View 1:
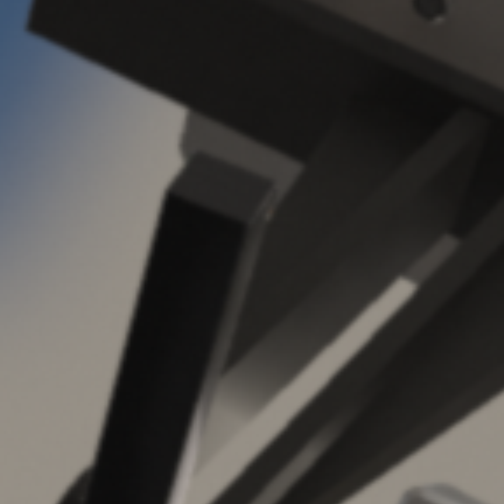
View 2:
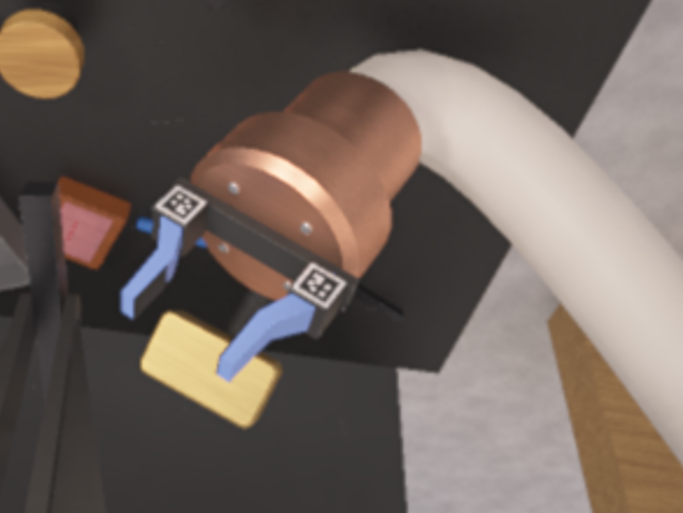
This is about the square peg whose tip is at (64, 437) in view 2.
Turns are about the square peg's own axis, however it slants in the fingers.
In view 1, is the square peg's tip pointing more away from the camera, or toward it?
Toward
